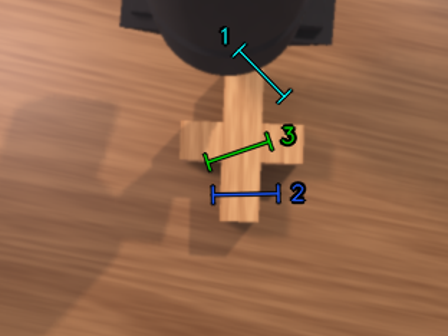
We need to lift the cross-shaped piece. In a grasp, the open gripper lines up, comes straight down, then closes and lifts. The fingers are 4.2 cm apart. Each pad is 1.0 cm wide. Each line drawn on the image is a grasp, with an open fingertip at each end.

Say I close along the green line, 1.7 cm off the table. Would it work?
No.
